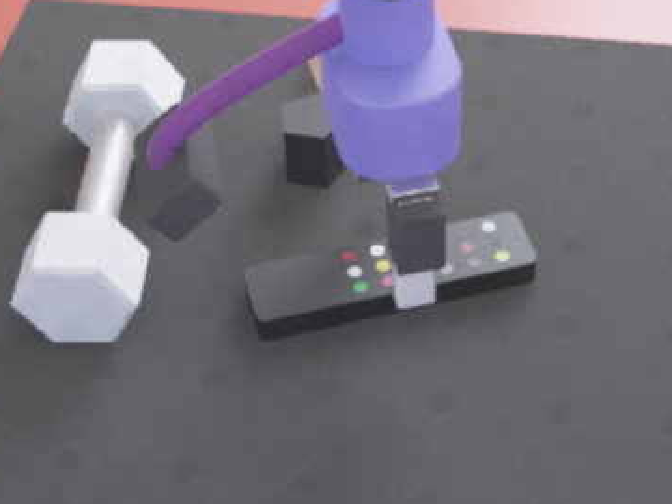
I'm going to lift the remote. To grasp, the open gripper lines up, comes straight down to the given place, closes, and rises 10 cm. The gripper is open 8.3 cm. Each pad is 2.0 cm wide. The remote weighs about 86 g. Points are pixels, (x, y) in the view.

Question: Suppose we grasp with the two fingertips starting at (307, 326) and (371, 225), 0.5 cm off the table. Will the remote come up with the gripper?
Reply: No
